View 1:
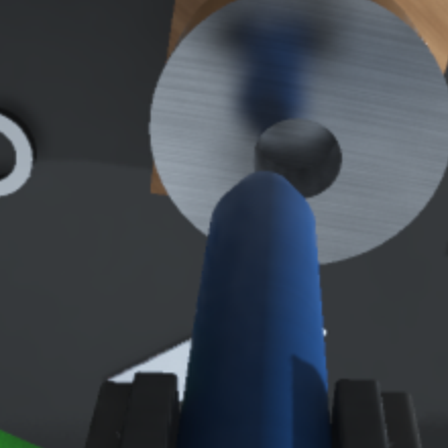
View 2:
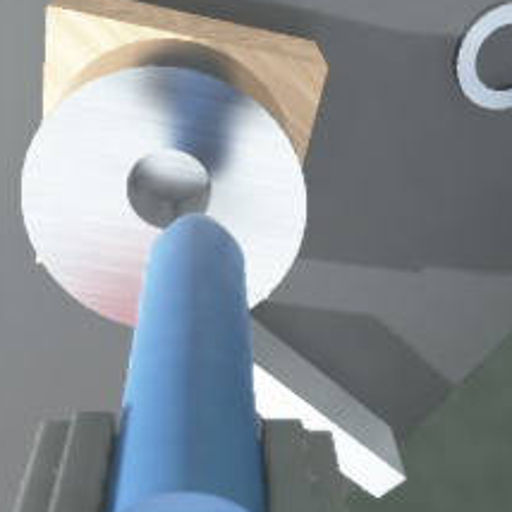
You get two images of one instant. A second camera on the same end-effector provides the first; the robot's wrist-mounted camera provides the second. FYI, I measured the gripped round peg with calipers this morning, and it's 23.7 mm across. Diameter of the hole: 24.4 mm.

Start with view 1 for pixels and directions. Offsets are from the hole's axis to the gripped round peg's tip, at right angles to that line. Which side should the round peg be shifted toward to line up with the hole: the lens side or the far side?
the far side
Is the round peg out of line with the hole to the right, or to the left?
left
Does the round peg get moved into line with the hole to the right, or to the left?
right
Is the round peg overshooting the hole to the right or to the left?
left
